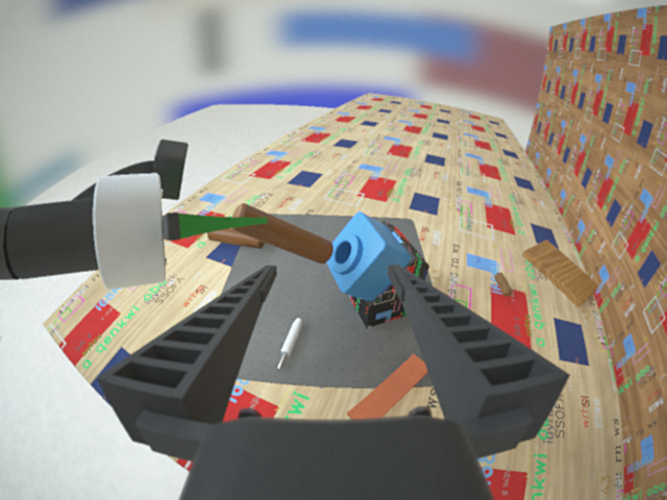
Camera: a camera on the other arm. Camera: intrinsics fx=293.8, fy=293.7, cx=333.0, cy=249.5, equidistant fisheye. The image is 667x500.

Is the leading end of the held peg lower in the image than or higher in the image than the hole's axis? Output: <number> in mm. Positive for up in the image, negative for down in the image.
-5.6
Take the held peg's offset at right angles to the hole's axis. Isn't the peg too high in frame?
No
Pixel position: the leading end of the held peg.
(326, 252)
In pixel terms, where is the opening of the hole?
(342, 252)
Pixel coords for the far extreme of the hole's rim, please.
(335, 249)
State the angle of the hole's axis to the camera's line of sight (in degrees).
51.6°
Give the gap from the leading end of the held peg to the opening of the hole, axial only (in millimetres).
15.4 mm
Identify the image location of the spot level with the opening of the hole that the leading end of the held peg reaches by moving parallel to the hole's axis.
(340, 258)
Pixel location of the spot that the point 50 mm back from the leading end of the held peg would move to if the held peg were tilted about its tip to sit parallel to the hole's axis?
(275, 231)
